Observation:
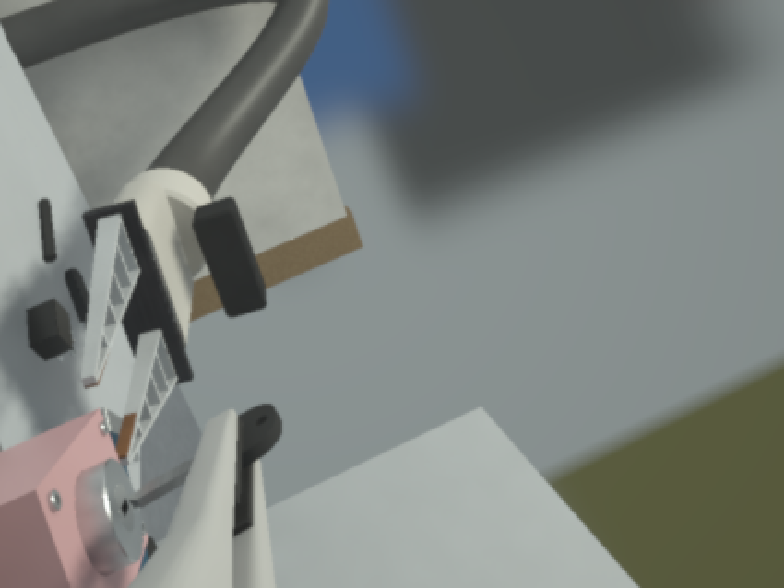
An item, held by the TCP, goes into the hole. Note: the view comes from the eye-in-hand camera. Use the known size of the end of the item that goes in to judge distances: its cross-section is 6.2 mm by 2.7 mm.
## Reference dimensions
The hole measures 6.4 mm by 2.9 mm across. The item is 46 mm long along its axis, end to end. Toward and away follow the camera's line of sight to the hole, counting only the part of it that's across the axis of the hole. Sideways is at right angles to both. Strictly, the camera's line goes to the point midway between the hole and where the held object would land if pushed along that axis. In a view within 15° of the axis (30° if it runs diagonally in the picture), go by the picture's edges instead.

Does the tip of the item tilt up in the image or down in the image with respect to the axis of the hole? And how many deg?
down, 4 degrees
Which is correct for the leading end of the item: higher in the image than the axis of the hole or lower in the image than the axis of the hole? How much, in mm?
higher, 0.5 mm
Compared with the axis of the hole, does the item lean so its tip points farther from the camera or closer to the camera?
farther
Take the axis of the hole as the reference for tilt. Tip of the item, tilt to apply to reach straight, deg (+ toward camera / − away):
9°
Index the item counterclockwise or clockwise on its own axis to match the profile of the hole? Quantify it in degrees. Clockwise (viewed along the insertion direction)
Hard to tell from this view: somewhere between 28 degrees clockwise and 7 degrees counterclockwise. I'd look again from closer, or from another side.
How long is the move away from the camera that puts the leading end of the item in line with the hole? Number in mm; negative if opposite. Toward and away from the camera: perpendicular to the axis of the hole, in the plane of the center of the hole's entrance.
-1.1
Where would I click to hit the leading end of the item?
[131, 501]
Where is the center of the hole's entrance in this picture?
[124, 507]
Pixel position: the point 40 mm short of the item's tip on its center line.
[259, 429]
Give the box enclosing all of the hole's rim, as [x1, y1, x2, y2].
[120, 496, 128, 518]
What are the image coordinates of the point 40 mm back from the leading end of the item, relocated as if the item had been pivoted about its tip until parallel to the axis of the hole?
[267, 439]
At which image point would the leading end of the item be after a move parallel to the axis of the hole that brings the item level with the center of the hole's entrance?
[125, 504]
